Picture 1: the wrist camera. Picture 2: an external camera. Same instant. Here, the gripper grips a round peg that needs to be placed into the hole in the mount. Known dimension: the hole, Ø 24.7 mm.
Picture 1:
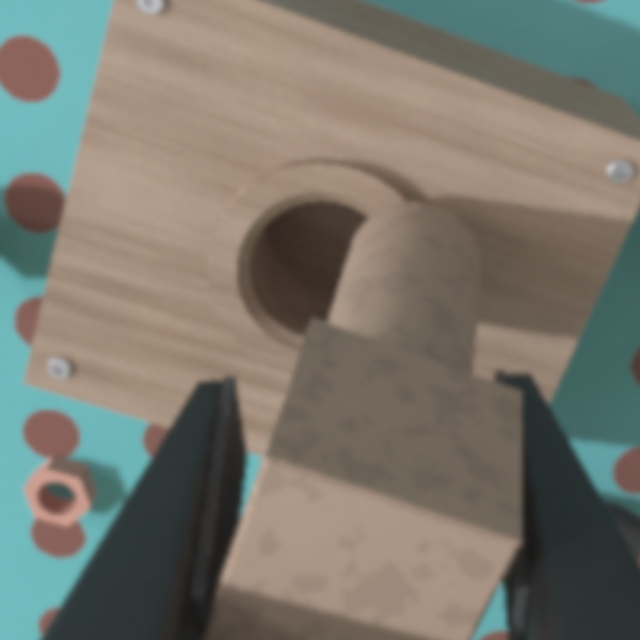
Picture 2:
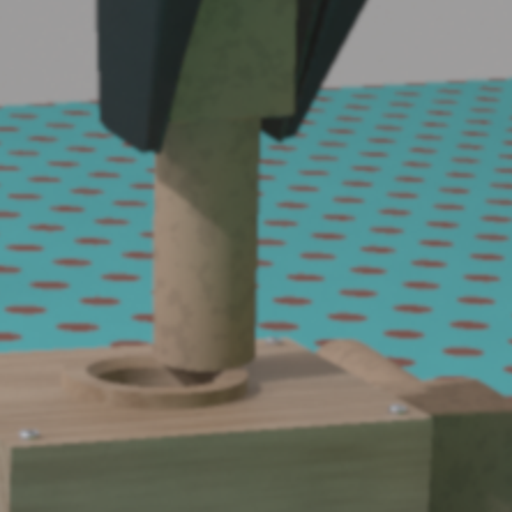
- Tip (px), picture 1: (414, 264)
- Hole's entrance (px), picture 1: (322, 276)
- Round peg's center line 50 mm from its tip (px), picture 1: (386, 419)
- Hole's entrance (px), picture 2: (156, 371)
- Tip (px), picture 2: (204, 354)
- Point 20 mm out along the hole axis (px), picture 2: (158, 278)
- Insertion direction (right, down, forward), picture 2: [-0.08, 0.97, 0.22]
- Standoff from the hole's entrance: 1.3 mm
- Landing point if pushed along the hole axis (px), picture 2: (204, 360)
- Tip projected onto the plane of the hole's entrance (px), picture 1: (414, 261)
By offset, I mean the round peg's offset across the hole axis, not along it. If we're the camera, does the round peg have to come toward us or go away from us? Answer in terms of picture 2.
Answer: toward us
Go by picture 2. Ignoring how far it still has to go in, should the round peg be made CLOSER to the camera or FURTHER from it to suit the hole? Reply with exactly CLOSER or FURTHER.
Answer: CLOSER
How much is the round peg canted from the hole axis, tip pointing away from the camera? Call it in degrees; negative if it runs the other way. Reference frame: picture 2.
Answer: 6.2
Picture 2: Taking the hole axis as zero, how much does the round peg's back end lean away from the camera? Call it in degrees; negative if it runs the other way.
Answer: -6.2
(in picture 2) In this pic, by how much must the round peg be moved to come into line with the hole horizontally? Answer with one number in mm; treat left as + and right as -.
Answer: +9.9 mm
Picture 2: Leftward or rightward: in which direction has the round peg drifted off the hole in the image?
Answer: Rightward
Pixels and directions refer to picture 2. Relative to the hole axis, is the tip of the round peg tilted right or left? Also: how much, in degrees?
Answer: Right, 1.1°
